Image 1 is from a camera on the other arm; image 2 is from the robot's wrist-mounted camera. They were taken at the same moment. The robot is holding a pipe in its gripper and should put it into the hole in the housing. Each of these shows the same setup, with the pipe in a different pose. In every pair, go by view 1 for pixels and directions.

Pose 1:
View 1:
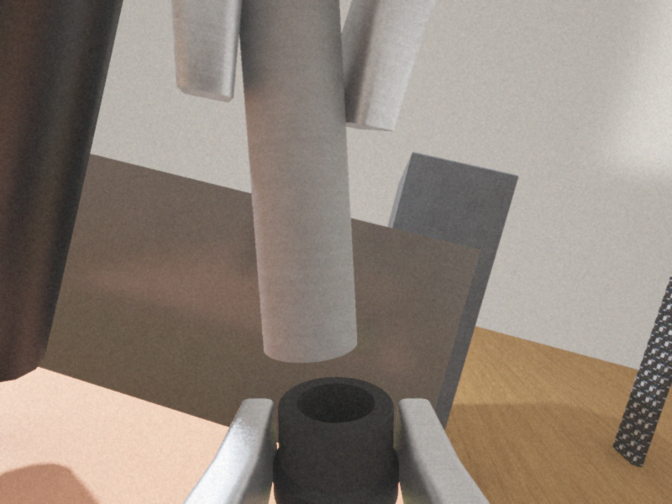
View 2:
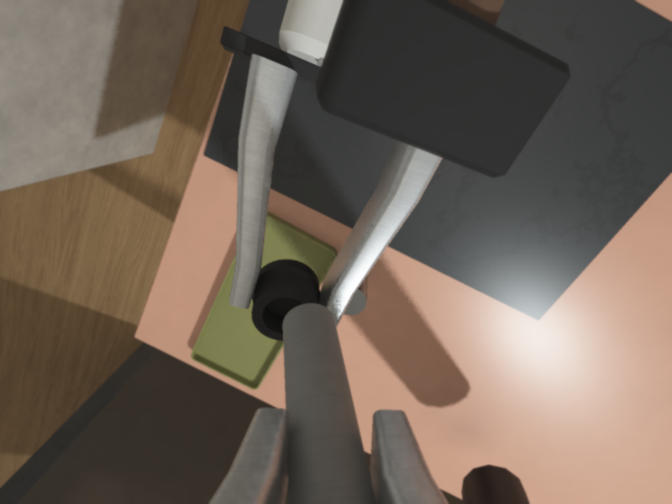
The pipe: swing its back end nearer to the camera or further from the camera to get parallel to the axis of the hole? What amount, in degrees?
0°
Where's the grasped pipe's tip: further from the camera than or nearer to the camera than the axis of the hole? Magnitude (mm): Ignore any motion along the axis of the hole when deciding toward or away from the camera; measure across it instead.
14.5 mm nearer

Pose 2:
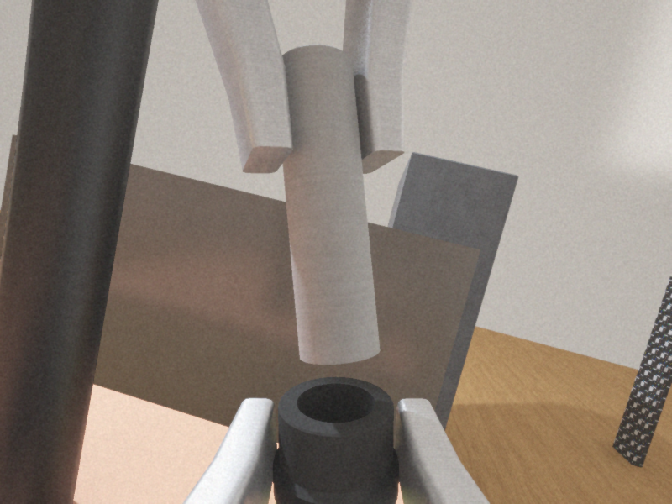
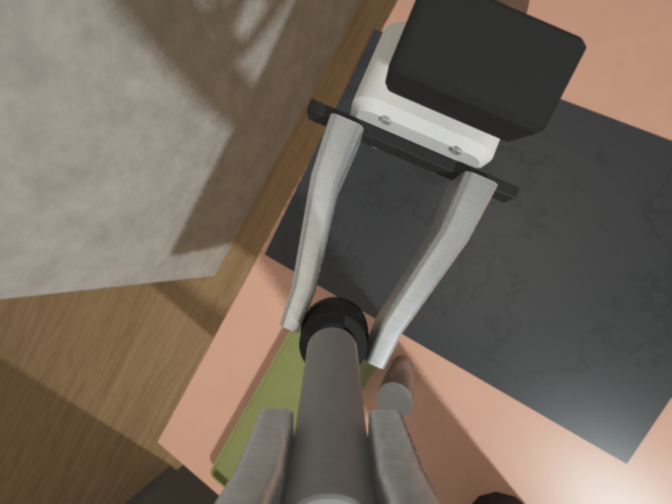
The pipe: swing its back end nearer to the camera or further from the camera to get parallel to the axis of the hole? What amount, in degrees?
7° nearer
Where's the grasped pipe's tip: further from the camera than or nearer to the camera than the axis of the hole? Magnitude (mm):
3.2 mm nearer

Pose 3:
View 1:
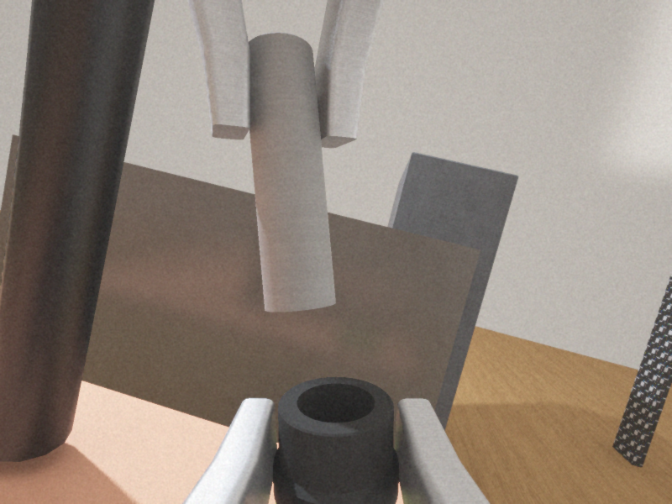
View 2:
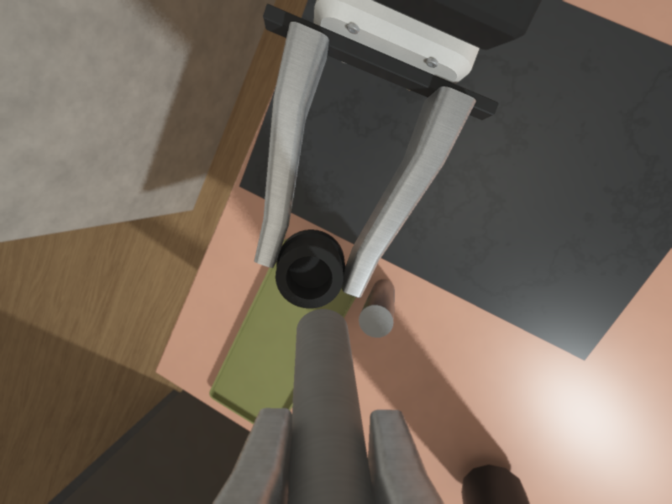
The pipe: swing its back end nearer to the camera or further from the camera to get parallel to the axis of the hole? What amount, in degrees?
7° nearer
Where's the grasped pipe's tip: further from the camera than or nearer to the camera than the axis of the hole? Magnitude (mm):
10.3 mm further

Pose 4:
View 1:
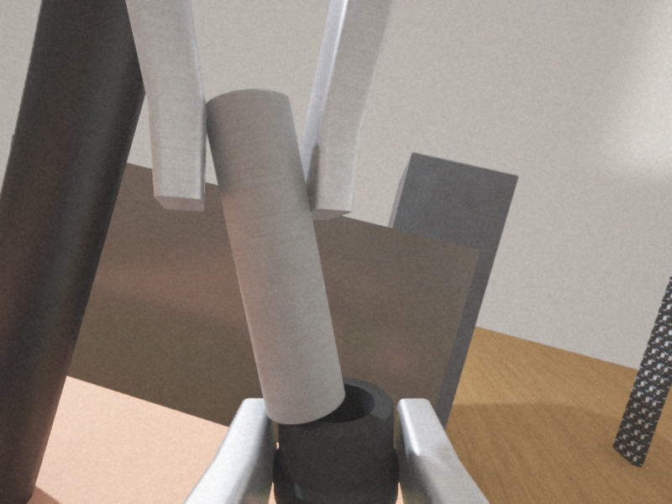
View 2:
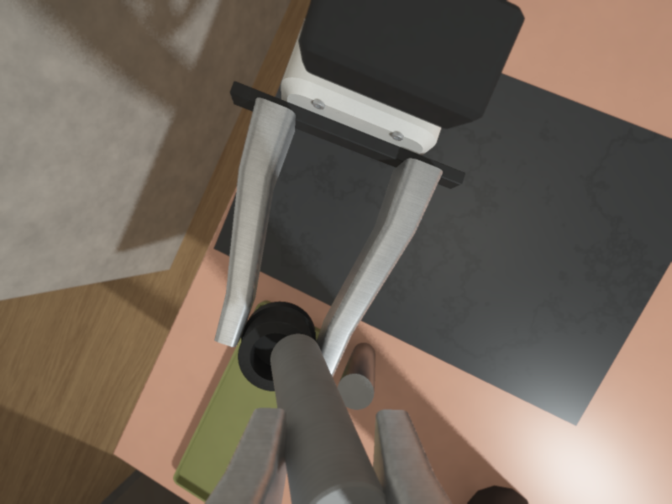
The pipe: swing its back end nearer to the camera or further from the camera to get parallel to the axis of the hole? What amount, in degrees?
1° further
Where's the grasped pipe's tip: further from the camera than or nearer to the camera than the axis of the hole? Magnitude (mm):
3.0 mm nearer

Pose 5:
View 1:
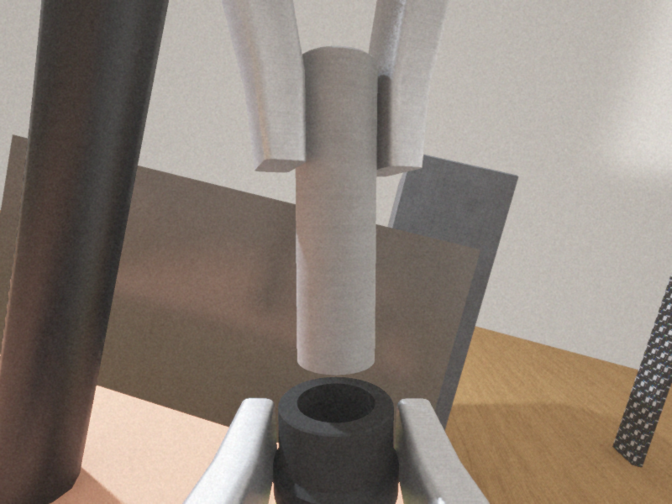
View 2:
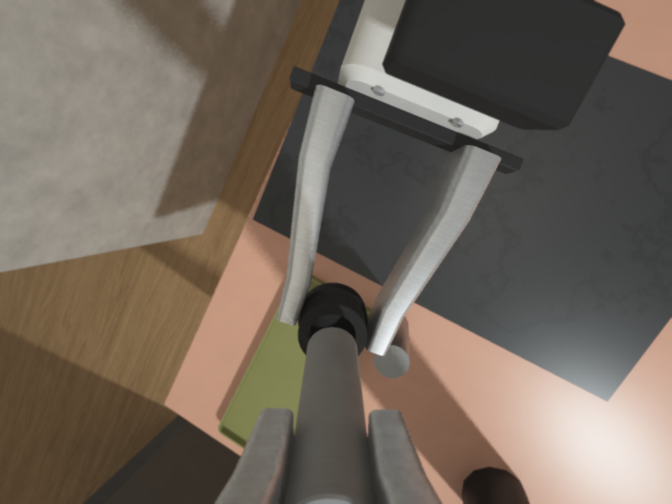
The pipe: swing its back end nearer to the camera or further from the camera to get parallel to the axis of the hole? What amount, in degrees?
0°
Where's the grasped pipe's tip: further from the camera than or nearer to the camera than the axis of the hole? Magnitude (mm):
0.0 mm

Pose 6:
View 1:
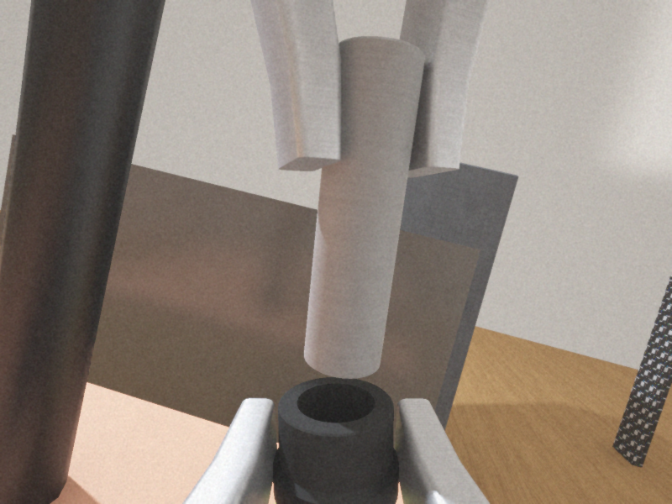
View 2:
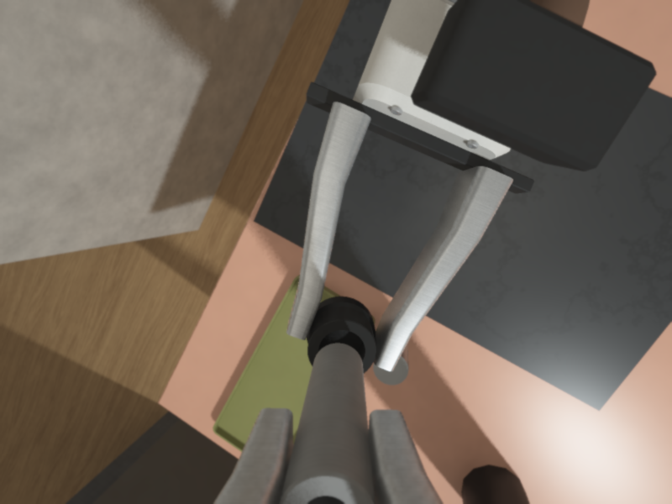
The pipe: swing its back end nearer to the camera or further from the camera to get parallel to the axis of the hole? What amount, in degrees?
7° further
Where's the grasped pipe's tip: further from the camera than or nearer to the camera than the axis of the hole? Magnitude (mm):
0.9 mm further
